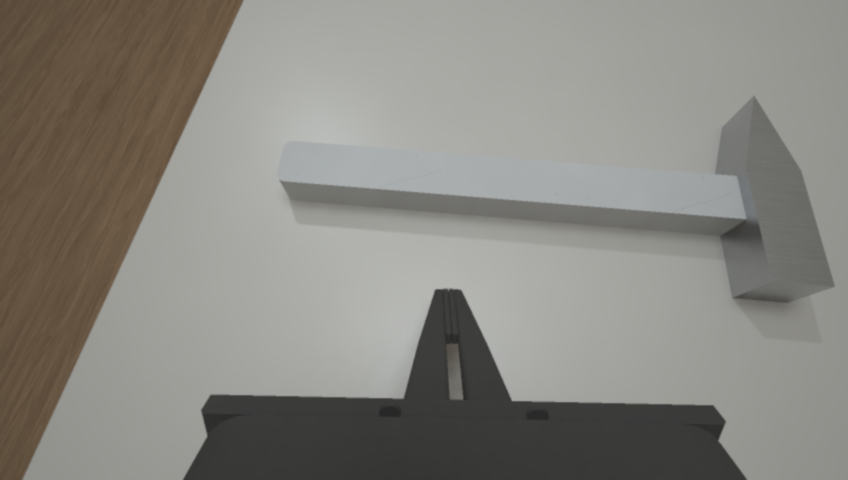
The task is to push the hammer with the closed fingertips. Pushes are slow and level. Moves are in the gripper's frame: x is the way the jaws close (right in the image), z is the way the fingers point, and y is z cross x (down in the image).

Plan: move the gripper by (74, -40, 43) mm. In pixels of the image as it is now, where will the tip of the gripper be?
(612, 169)

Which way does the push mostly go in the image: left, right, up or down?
right

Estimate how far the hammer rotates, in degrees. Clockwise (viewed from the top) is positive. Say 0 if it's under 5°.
20
